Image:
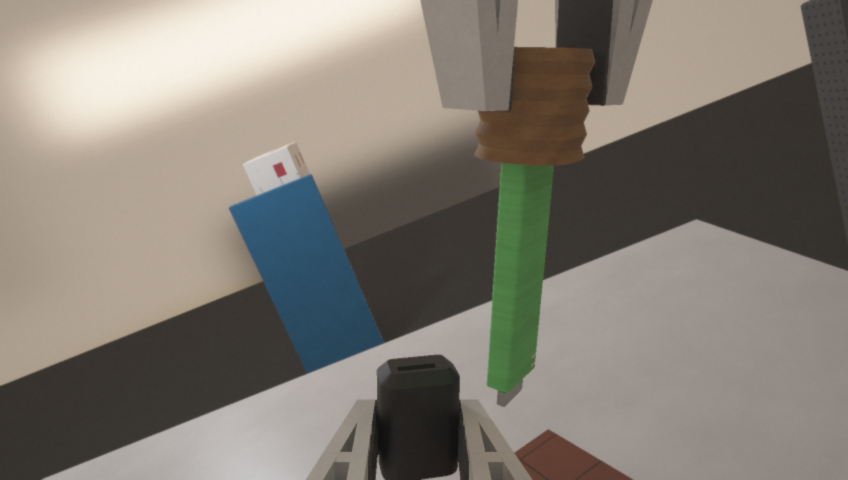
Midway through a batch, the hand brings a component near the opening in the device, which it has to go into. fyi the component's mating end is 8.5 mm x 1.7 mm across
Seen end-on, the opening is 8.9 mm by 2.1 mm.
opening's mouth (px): (416, 367)
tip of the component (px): (509, 397)
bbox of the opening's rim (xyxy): [396, 363, 436, 371]
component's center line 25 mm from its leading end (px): (518, 284)
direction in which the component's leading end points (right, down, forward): [-0.02, 0.95, 0.31]
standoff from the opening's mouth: 0 mm
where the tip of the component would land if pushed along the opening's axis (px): (509, 398)
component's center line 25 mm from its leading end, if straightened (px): (515, 283)
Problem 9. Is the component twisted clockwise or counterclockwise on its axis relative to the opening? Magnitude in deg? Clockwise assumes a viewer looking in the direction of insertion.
counterclockwise, 44°
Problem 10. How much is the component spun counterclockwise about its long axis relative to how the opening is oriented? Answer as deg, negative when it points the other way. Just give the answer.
44
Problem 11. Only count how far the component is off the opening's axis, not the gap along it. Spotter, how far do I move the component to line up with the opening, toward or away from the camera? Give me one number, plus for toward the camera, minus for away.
-11 mm
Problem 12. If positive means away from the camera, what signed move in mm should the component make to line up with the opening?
+11 mm
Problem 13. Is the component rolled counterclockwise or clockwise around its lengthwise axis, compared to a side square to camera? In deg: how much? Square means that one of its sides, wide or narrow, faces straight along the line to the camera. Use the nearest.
clockwise, 23°
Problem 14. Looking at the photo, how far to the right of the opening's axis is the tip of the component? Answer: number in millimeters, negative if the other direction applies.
20
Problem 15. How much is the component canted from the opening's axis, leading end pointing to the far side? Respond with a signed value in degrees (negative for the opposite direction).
1
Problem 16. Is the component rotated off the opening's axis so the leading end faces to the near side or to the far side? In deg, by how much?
far side, 1°
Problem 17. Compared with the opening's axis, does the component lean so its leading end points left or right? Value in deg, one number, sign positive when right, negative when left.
-1
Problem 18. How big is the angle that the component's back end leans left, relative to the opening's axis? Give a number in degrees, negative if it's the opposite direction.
-1
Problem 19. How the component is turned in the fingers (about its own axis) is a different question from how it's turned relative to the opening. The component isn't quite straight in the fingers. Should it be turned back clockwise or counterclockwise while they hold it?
It should be turned back clockwise, 25 degrees.
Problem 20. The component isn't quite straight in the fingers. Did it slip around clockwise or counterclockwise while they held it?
It slipped around counterclockwise, 25 degrees.
